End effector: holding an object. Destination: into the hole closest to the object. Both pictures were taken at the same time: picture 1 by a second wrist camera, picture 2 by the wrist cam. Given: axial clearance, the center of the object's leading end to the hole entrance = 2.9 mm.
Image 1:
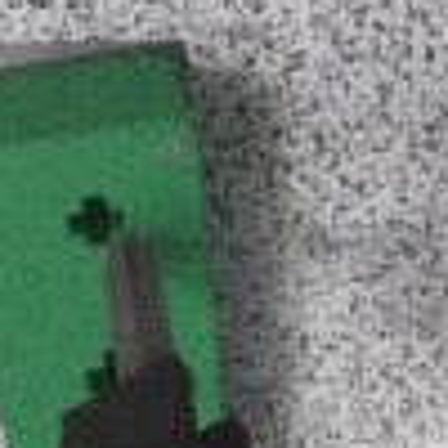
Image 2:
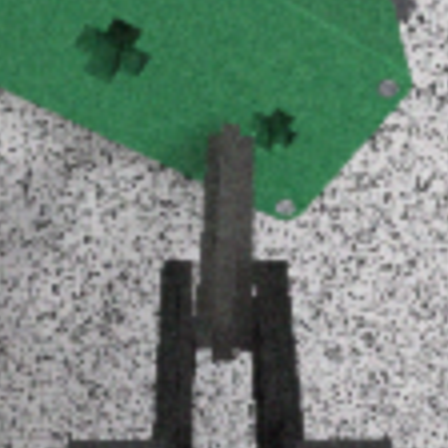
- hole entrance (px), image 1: [97, 222]
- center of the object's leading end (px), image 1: [129, 257]
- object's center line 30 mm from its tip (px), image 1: [143, 347]
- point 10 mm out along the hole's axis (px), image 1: [100, 249]
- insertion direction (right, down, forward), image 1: [-0.09, -0.64, 0.76]
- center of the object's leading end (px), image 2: [231, 141]
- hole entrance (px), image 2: [271, 131]
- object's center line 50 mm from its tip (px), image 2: [224, 304]
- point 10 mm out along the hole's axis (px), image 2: [272, 158]
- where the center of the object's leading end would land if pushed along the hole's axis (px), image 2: [231, 133]
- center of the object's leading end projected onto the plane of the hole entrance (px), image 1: [127, 249]
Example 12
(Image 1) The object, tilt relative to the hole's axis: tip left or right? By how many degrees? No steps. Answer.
0.0°
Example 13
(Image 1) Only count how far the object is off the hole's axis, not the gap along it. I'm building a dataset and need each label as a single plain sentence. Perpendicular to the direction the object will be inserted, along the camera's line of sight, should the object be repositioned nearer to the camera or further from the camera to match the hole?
It should be repositioned nearer to the camera.
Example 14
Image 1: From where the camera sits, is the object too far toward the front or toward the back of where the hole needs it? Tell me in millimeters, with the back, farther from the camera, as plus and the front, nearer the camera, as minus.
+7 mm
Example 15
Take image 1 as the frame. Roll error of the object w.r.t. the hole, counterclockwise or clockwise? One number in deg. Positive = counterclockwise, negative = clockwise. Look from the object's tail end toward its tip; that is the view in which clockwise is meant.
30.4
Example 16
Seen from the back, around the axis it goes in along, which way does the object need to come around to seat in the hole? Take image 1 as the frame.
Clockwise
